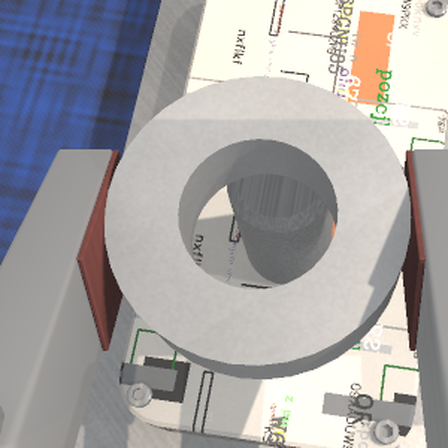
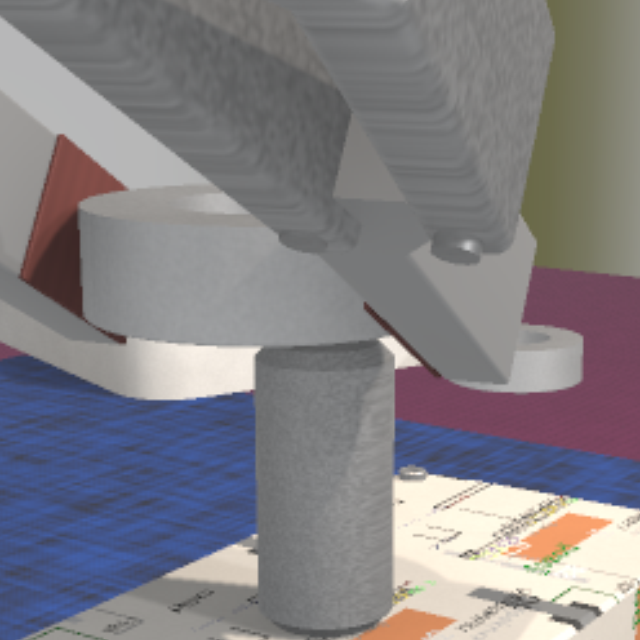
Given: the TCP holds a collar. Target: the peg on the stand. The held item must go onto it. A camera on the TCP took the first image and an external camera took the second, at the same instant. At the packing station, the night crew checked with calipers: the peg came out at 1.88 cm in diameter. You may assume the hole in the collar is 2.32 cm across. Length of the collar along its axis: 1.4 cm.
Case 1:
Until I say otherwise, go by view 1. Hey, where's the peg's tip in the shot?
[279, 177]
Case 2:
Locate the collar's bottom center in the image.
[264, 240]
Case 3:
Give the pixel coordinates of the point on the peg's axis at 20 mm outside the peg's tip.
[271, 127]
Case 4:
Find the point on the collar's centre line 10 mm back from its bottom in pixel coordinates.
[260, 219]
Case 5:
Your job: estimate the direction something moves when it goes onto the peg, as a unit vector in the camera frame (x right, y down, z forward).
[0.00, 0.33, 0.95]
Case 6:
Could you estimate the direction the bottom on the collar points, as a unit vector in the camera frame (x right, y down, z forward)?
[0.00, 0.33, 0.95]
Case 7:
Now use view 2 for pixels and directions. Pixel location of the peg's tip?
[324, 341]
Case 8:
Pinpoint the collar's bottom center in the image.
[264, 310]
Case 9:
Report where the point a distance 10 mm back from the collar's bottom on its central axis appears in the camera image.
[263, 231]
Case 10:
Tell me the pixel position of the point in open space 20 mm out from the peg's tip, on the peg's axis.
[323, 190]
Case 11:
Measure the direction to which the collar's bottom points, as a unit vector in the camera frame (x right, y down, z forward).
[-0.01, 0.97, 0.26]
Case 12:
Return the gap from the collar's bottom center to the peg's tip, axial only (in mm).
6.2 mm
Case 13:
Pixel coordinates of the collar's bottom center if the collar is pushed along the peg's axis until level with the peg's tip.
[265, 359]
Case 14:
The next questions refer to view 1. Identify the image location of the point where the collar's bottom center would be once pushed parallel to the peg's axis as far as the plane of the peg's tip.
[267, 251]
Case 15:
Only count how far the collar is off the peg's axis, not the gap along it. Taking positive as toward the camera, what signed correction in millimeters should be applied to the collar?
-12.9 mm
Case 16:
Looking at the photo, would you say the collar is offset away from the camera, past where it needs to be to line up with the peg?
No
